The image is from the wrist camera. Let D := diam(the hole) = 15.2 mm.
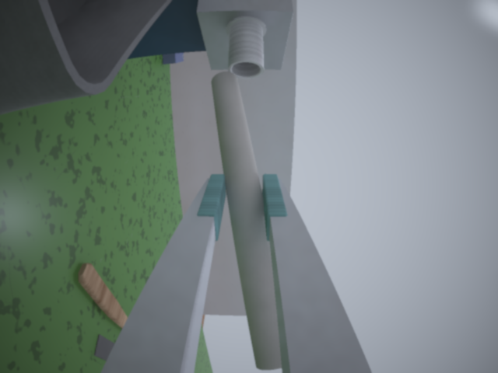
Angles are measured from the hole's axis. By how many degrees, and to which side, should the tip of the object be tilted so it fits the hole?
9° to the right
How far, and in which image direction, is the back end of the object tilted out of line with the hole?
9° to the right
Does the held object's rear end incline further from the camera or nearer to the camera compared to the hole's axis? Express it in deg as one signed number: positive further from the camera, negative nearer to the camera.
-19
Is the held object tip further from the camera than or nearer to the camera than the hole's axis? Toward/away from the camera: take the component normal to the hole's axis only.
Further
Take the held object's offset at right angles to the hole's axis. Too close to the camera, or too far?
Too far.
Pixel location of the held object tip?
(224, 81)
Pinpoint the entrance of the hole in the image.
(245, 70)
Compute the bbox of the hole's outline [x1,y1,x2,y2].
[231, 62, 260, 77]
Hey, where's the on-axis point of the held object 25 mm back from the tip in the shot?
(230, 114)
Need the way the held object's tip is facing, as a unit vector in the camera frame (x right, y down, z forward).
[-0.17, -0.89, 0.42]
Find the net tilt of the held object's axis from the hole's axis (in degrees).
21 degrees
